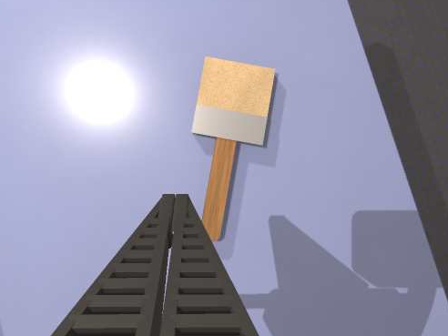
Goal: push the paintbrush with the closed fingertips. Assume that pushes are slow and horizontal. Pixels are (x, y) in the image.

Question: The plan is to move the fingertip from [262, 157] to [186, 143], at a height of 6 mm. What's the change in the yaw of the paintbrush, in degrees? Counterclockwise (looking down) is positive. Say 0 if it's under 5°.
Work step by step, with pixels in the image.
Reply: In the image, it goes mostly left.
The center of mass is at [228, 129].
The push's line passes below the center of mass.
Pushing left, below the center of mass, turns it clockwise.
Answer: -38
